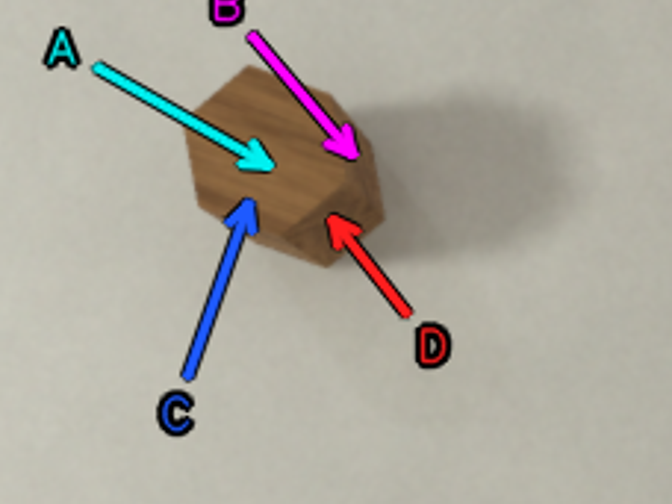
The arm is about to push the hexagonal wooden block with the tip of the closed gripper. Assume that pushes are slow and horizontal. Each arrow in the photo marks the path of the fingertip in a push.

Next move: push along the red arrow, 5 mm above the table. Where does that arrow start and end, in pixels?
From (406, 313) to (332, 219)

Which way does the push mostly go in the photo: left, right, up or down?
up

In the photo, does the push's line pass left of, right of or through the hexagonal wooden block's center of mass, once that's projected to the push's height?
Through it

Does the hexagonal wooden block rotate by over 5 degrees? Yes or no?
No
